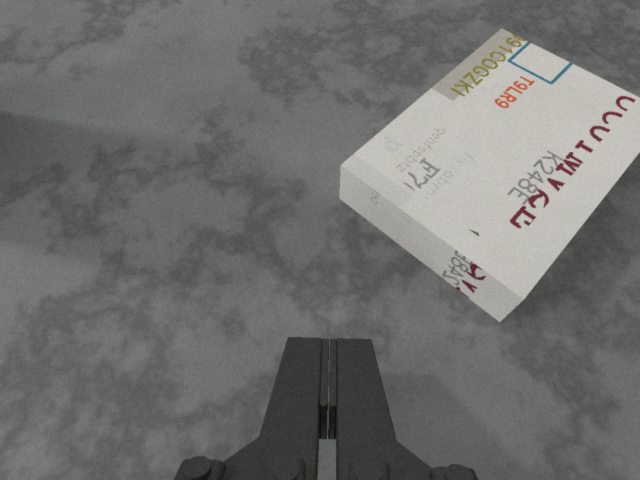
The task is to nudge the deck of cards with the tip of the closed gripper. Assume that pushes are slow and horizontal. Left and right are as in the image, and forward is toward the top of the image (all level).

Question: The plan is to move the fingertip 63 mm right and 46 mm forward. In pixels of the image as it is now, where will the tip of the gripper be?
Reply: (523, 210)

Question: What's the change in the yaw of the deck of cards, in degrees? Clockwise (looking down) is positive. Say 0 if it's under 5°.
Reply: -23
